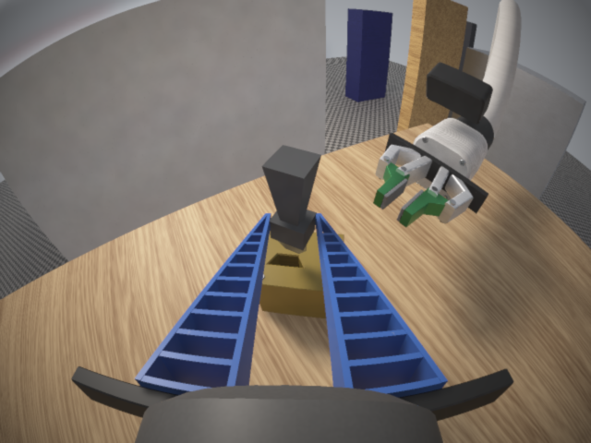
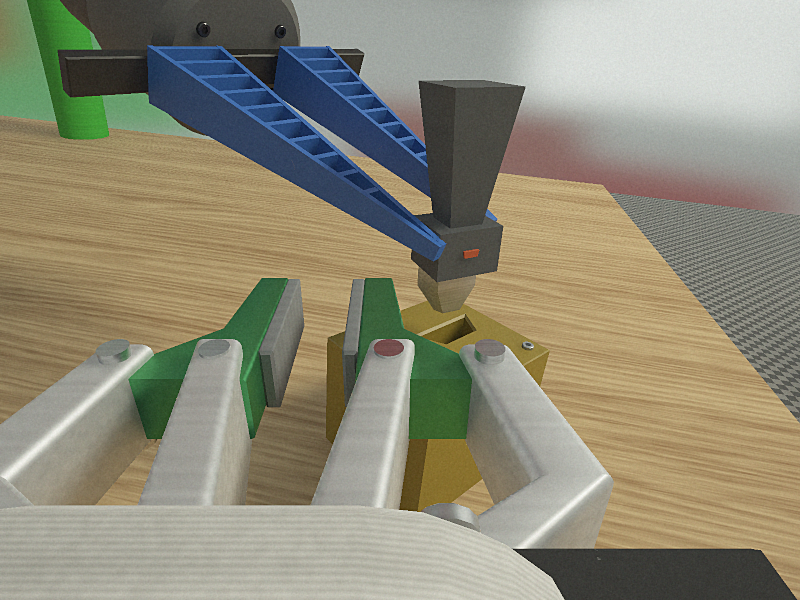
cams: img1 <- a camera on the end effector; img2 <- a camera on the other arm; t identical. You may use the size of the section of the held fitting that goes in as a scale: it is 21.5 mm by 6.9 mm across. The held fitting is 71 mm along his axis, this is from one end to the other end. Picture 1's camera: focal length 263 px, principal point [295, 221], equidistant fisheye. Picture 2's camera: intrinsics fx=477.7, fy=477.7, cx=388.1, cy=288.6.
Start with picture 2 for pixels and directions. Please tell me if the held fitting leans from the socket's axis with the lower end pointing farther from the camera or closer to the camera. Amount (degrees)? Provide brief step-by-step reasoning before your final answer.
Lower end at [448, 309]
50 mm back along its center line: [462, 160]
If it were straight, that would be at [470, 160]
The difference has a component of 0.9 px closer to the camera
At about 0.69 px/mm, that's 0.9 / 0.69 = 1.3 mm
Its upper end leans asin(1.3 / 50) = 1° that way, so its lower end points farther from the camera
Answer: farther, 1 degree

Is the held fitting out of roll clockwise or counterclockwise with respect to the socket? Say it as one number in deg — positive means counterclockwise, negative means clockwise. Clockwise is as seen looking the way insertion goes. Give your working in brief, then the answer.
Across its lower end, its midline runs from [436, 311] to [461, 306]
Matched to the socket, that would run from [438, 313] to [458, 304]
So it's rolled about 17° clockwise
Answer: -17

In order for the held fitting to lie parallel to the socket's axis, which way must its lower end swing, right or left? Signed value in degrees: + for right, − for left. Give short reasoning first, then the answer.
Lower end at [448, 309]
50 mm back along its center line: [462, 160]
If it were straight, that would be at [470, 160]
The difference has a component of 7.8 px left
At about 3.47 px/mm, that's 7.8 / 3.47 = 2.2 mm
Its upper end leans asin(2.2 / 50) = 3° that way, so its lower end points right
Answer: -3

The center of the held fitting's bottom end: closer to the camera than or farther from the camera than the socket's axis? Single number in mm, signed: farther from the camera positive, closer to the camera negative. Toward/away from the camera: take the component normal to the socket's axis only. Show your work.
Picture 2: lower end at [448, 309], socket at [451, 330]
Picture 1: lower end at [293, 249], socket at [286, 260]
Let g be the gap along the axis, d the offset away from picture 2's camera, and s the offset to the right in picture 2
s ≈ -1.8 mm
In picture 2 it looks 6.9 mm out along the axis: 0.86 g + 0.51 d = 6.9
In picture 1 it looks 5.1 mm across the axis (right is positive): -0.92 d - 0.39 s = 5.1
Solving: g = 10.9 mm, d = -4.8 mm
Answer: -4.8
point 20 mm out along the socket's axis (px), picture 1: [284, 242]
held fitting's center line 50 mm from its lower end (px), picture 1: [292, 192]
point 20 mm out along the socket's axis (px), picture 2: [458, 280]
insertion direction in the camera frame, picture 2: [-0.07, 0.89, 0.45]
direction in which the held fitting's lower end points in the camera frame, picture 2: [-0.02, 0.88, 0.47]
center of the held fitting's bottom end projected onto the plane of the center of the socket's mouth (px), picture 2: [444, 336]
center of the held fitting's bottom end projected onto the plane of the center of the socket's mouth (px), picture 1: [294, 259]
